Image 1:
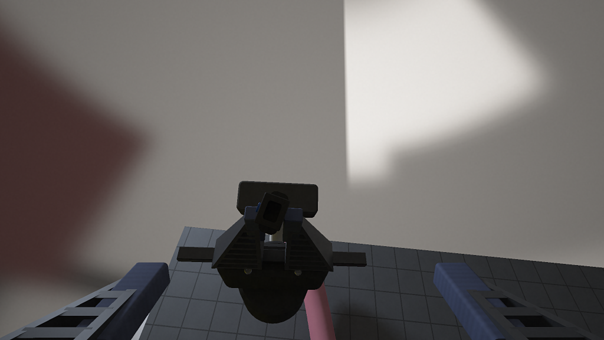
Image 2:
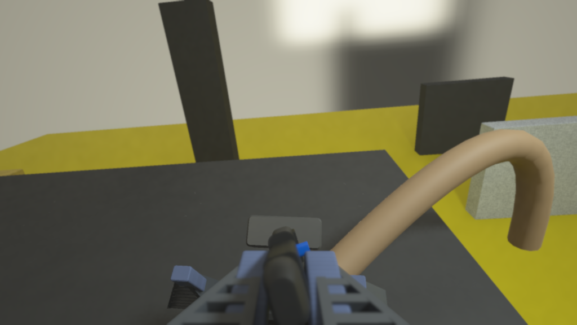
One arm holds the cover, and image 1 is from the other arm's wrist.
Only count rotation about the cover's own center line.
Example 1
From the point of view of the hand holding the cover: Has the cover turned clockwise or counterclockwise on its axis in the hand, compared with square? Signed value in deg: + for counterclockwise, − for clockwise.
18
